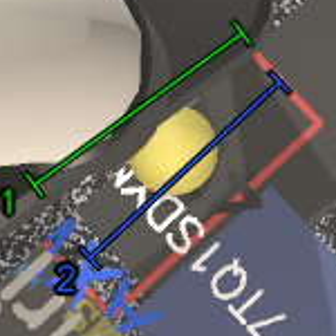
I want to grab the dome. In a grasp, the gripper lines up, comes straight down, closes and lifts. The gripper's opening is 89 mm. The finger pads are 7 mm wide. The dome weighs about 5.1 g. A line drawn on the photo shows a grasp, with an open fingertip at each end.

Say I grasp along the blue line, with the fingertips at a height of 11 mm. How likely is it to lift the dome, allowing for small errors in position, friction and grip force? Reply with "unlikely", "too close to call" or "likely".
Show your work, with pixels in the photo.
Open fingertips: (89, 258) and (279, 82)
Way in: clear.
The fingers overlap it by 4 mm from their tips.
They meet a corner or a slope.
That's too steep for friction to hold.
Answer: unlikely
